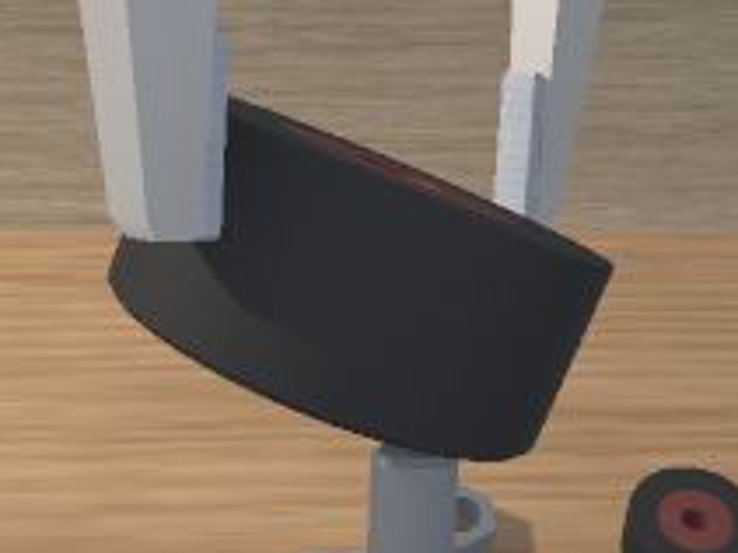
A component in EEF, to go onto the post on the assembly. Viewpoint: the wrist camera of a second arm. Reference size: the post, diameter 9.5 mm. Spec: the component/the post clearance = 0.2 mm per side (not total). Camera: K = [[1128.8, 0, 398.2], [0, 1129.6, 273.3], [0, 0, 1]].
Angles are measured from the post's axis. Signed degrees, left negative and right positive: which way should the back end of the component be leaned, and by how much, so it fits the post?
-20°
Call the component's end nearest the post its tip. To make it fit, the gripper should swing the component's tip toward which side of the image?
Right
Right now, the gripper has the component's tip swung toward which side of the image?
Left
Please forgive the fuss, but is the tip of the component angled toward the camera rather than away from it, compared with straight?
No
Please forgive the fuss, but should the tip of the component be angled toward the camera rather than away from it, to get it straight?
Yes
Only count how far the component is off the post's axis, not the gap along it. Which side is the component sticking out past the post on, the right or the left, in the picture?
left
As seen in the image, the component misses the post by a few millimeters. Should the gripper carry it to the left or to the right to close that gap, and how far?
To the right, 10.2 mm
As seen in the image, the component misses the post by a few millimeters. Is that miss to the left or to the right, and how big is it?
To the left, 10.2 mm
